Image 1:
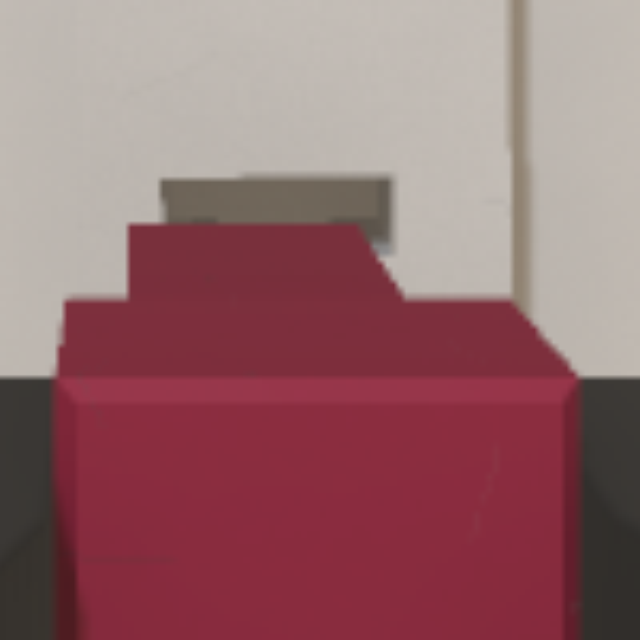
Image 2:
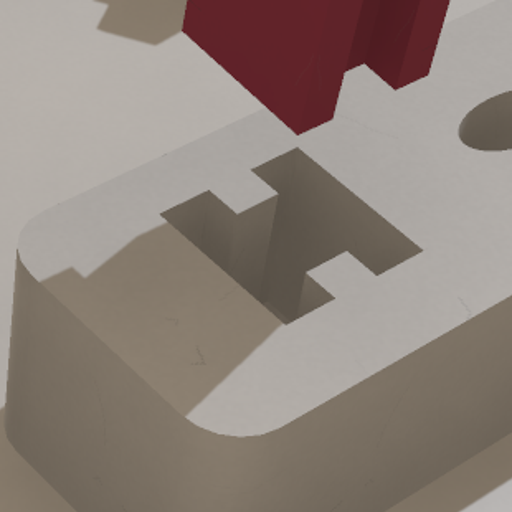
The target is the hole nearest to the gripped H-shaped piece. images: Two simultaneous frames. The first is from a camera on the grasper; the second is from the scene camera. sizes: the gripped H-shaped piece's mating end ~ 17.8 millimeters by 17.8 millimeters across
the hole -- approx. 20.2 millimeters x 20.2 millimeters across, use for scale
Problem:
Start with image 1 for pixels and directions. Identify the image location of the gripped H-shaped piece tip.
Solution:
(242, 336)
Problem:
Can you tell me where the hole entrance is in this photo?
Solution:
(278, 292)
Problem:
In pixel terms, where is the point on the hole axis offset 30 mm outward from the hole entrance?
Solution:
(286, 364)
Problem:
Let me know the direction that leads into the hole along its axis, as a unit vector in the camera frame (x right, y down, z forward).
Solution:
[0.05, 0.00, 1.00]
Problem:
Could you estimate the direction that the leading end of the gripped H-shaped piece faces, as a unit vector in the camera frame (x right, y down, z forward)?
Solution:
[0.00, 0.00, 1.00]
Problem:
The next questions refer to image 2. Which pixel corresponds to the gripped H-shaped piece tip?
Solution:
(305, 53)
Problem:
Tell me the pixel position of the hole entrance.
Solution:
(291, 232)
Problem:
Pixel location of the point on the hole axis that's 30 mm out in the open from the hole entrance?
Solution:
(337, 1)
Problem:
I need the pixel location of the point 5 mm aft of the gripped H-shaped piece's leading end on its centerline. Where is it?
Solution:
(314, 13)
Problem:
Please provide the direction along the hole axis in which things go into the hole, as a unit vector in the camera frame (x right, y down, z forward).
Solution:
[-0.13, 0.67, 0.73]
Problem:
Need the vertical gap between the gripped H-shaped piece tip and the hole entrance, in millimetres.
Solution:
21.5
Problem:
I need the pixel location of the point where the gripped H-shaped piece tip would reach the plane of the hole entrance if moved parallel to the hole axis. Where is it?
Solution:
(274, 213)
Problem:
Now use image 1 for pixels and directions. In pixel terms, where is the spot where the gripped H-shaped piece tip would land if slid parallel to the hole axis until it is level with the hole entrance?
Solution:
(241, 288)
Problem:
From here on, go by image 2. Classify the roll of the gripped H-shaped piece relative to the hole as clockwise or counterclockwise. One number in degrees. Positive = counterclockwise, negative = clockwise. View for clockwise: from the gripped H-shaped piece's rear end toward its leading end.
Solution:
-1
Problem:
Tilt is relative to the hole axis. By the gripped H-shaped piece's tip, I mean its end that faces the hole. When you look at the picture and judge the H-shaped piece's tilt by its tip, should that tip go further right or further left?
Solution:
The tip should go further right.
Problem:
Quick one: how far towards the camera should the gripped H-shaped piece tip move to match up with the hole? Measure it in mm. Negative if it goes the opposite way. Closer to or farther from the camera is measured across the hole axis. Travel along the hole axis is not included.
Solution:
+2.4
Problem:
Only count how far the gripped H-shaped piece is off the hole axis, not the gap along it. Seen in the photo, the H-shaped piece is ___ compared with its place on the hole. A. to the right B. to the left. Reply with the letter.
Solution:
B
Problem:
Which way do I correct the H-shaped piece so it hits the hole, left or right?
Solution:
right
